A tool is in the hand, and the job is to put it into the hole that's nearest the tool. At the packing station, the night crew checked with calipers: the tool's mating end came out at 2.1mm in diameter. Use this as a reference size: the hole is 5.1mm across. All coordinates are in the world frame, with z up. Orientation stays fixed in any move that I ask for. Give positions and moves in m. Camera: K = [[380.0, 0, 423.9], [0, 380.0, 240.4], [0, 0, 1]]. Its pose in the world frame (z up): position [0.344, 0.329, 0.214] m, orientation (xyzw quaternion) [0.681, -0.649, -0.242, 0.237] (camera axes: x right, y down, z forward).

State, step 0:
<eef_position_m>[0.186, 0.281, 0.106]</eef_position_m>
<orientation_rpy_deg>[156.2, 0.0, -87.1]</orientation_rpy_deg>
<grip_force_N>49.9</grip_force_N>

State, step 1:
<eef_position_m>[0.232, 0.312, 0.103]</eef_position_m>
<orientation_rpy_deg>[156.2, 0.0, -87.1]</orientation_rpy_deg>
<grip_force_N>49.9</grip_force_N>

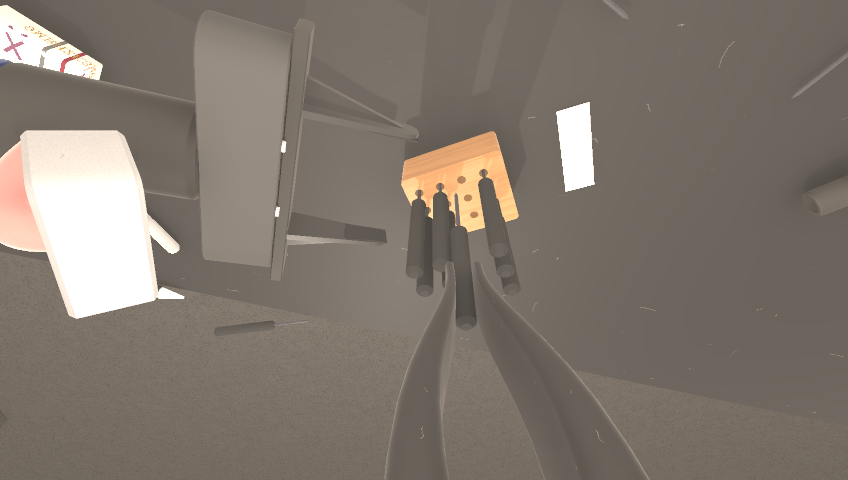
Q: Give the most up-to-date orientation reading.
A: [156.2, 0.0, -87.1]
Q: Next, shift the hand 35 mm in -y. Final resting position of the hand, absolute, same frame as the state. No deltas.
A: [0.232, 0.277, 0.103]
